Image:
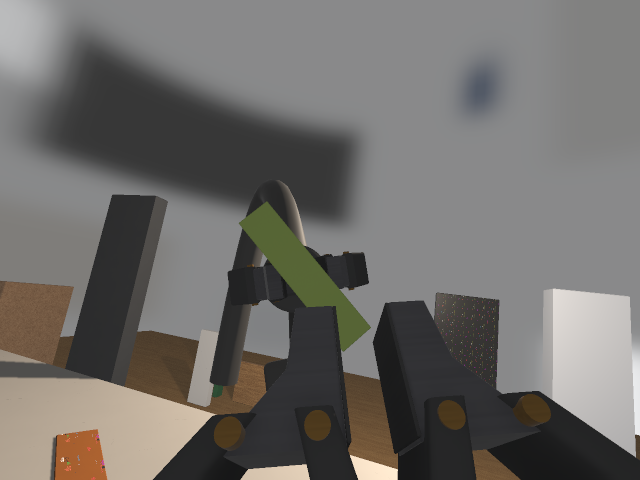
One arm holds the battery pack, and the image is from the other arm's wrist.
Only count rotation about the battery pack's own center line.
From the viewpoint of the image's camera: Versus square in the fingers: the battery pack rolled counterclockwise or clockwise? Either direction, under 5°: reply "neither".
Counterclockwise
